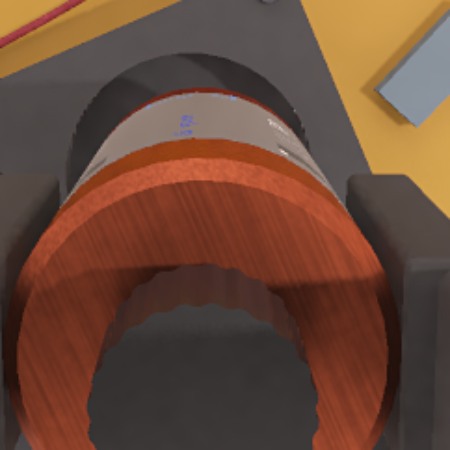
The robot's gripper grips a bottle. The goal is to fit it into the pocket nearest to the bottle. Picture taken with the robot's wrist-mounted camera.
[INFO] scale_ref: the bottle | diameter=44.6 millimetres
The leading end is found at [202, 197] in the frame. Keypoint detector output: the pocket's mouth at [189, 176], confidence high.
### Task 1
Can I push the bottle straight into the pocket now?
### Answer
Yes. It's lined up and straight, so slide it straight in.
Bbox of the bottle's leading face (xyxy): [100, 96, 304, 296]
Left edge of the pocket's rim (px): [65, 176]
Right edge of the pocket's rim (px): [313, 176]
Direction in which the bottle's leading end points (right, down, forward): [-0.01, -0.10, 0.99]

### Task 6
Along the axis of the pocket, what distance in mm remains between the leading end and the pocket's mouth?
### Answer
Unclear from nearly end-on: roughly 2 to 21 mm. A side view would settle it.
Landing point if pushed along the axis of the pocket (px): [202, 181]
